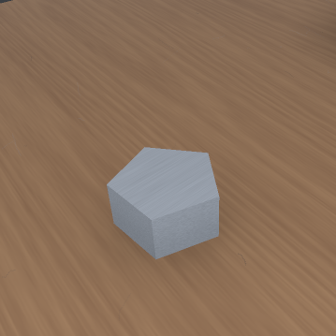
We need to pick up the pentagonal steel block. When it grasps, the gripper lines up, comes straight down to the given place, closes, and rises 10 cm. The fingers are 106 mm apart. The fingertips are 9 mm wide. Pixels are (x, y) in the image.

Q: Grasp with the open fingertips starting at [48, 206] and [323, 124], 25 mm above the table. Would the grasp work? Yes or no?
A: No
